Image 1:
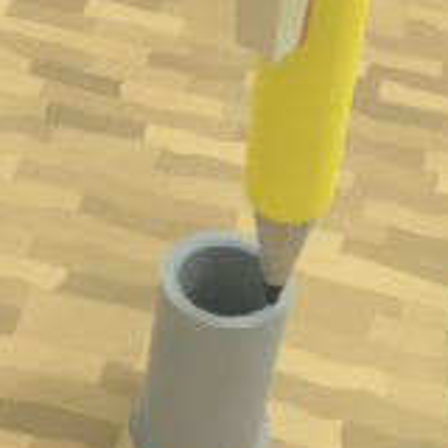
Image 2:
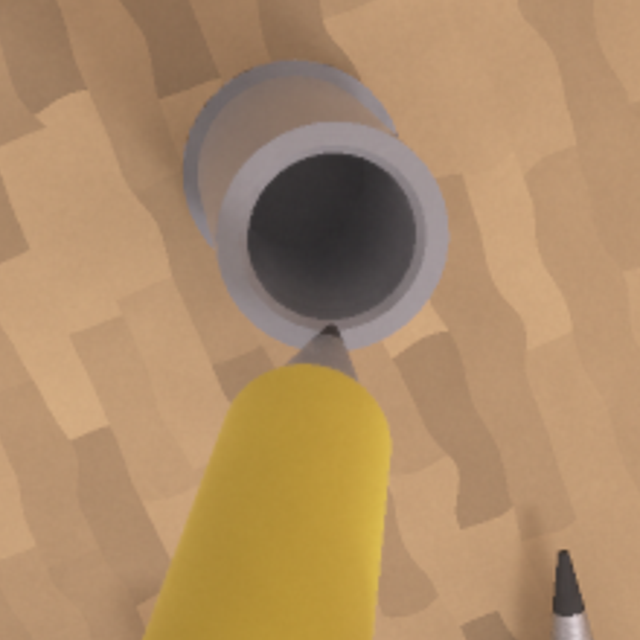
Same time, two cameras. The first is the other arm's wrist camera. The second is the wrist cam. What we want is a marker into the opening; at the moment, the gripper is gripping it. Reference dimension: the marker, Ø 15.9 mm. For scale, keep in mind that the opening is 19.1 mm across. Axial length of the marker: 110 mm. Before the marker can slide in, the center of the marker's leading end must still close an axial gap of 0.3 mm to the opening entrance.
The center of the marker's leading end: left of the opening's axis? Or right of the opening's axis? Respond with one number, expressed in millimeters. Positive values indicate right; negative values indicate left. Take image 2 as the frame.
0.0
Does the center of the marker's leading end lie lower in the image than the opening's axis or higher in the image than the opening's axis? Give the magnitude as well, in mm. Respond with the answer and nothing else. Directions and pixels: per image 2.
10.5 mm lower
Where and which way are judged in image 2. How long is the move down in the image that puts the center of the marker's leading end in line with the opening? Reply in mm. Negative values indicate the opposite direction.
-10.5
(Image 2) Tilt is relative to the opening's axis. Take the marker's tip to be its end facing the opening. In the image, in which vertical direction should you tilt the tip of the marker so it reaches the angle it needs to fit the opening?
Down
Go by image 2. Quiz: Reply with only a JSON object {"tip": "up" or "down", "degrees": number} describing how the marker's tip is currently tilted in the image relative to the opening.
{"tip": "up", "degrees": 2}
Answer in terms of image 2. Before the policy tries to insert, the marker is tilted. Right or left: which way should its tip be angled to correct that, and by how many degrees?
Left, 11 degrees
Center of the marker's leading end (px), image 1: (271, 302)
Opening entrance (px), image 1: (226, 276)
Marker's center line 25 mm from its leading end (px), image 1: (282, 225)
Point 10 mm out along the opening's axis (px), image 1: (233, 240)
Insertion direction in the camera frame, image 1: [-0.10, 0.78, 0.62]
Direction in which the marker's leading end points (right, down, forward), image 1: [-0.02, 0.66, 0.75]
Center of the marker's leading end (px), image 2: (331, 331)
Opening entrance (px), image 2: (332, 239)
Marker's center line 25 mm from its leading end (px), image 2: (315, 403)
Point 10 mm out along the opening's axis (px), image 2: (344, 258)
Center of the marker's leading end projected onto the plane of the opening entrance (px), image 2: (331, 330)
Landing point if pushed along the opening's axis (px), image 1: (271, 303)
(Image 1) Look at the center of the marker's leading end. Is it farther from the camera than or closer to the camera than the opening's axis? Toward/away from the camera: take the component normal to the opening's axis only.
Closer
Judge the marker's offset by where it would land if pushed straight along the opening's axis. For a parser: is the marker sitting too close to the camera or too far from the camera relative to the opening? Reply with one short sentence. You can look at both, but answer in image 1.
It is too close to the camera.
